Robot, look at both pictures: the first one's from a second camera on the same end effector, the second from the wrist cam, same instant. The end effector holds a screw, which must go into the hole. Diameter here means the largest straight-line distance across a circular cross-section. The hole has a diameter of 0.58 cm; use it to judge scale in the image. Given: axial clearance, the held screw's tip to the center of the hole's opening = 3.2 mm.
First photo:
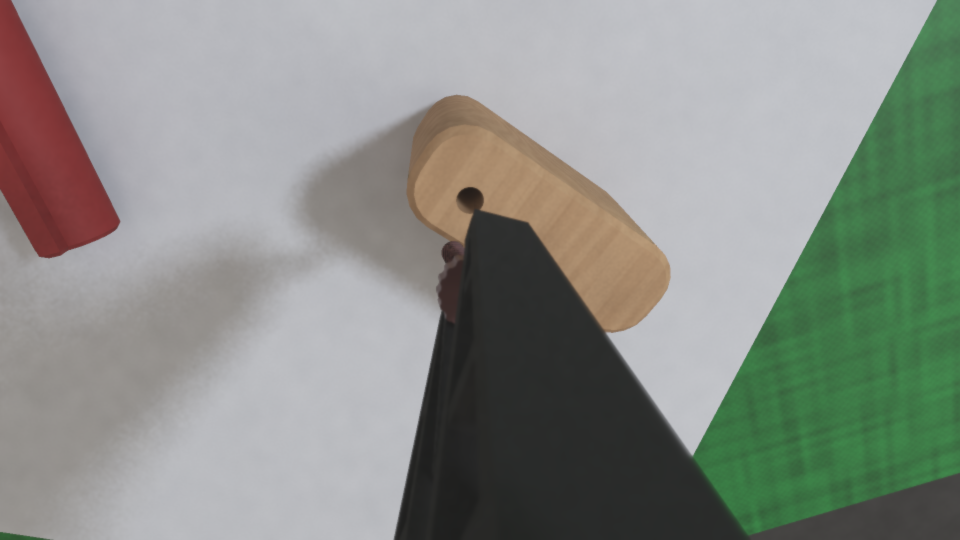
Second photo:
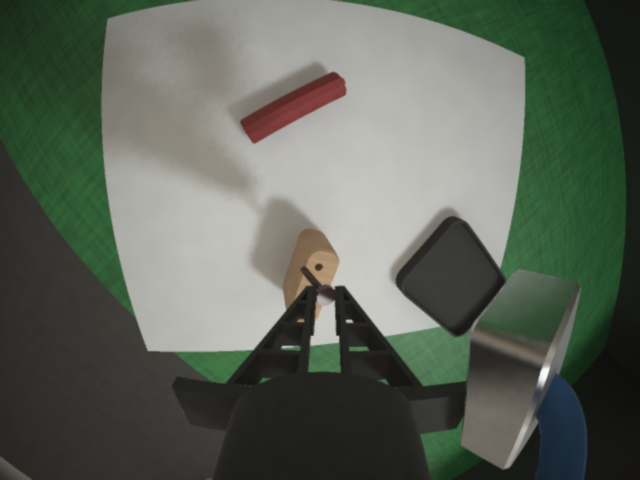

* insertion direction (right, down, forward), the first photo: [-0.07, -0.40, 0.91]

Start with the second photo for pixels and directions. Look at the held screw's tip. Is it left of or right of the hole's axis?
left

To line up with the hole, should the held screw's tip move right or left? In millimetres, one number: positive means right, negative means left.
10.0

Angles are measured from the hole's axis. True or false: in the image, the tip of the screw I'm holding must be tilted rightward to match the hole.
True

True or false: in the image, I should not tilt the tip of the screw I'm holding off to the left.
True
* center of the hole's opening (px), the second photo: (318, 267)

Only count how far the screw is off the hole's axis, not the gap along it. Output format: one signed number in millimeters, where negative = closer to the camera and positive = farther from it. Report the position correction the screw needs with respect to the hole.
4.2

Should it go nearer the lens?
No

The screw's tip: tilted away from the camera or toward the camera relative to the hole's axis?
toward
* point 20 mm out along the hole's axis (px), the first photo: (476, 233)
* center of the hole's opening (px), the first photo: (470, 200)
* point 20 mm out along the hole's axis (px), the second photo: (324, 281)
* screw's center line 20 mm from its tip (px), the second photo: (315, 283)
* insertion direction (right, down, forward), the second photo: [-0.18, -0.36, 0.91]
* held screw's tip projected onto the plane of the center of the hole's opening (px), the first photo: (452, 246)
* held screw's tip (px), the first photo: (453, 252)
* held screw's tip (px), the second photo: (303, 269)
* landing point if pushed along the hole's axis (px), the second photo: (303, 267)
